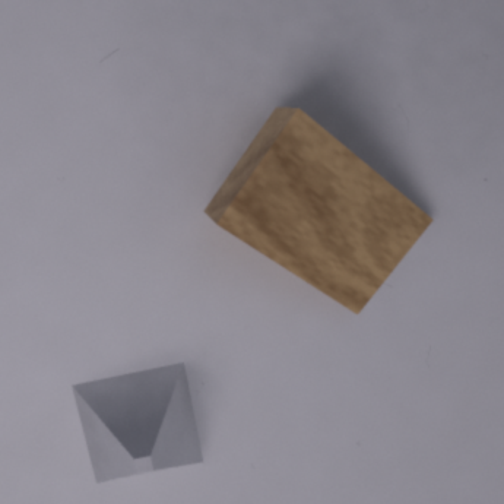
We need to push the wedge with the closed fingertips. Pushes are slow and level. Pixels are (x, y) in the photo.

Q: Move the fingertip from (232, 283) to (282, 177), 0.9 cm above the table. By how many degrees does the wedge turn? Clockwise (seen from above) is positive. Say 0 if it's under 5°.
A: 28

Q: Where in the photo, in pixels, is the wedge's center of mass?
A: (303, 203)
